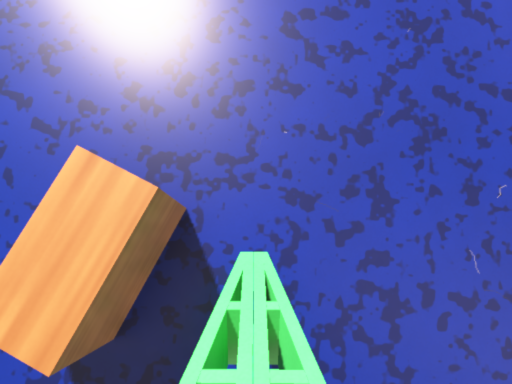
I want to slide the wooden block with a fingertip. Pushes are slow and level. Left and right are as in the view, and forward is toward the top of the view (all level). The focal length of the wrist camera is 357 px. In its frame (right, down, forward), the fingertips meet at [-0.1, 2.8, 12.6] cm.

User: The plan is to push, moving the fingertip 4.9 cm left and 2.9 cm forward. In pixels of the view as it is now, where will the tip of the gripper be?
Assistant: [120, 192]

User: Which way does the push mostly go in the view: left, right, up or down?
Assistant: left

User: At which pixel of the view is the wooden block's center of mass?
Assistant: [97, 254]

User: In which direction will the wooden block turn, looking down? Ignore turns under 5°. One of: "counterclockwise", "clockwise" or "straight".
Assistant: counterclockwise
